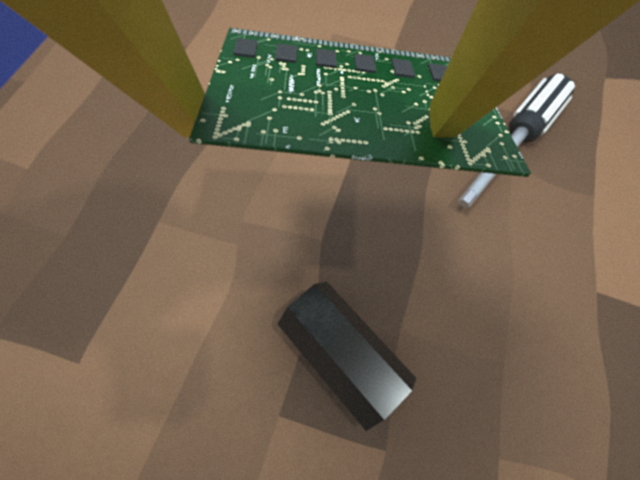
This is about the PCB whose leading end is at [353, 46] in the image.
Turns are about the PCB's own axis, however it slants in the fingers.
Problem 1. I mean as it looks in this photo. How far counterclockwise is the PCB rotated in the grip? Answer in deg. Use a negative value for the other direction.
-7
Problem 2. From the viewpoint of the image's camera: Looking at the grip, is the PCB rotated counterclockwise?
no
